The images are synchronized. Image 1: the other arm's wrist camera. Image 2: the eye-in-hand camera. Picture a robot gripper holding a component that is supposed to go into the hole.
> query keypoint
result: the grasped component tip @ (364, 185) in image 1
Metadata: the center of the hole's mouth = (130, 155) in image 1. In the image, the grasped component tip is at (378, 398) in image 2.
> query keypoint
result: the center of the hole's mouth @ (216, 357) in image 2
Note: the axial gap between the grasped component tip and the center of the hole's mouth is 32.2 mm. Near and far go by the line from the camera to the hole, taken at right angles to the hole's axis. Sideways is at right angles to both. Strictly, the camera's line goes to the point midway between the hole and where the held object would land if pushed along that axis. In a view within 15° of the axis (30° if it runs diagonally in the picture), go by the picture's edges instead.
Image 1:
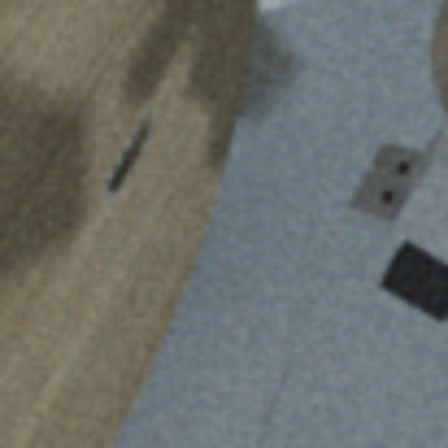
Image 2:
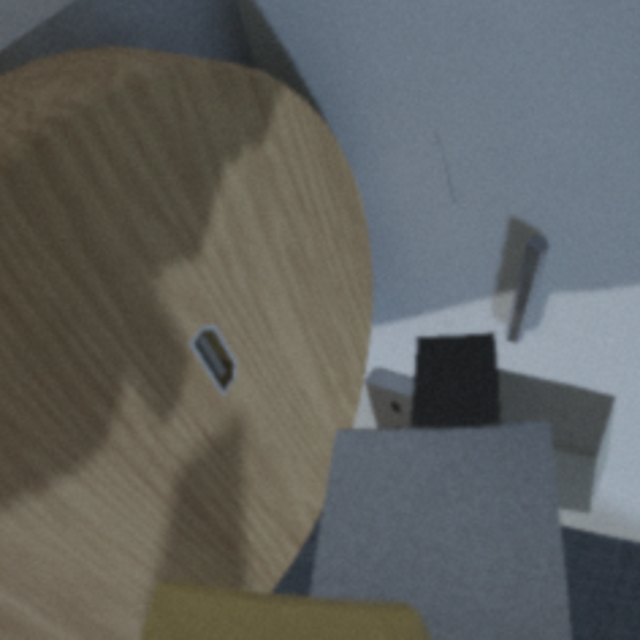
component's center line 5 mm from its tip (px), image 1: (399, 195)
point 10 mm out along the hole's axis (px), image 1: (196, 174)
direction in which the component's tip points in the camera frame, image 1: [-0.92, -0.29, 0.25]
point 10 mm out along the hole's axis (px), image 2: (264, 376)
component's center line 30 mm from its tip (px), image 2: (586, 454)
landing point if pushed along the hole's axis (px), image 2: (203, 335)
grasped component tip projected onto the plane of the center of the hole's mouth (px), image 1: (148, 123)
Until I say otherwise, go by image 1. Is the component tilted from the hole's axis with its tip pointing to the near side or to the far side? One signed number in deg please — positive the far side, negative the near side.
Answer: 1
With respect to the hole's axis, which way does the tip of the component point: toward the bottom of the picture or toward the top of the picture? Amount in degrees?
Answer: up, 1 degree
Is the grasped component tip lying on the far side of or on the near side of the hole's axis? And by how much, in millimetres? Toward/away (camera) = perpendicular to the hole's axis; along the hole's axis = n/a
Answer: far side, 3.9 mm
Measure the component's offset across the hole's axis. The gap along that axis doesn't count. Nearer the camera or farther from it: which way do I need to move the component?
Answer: Nearer the camera.
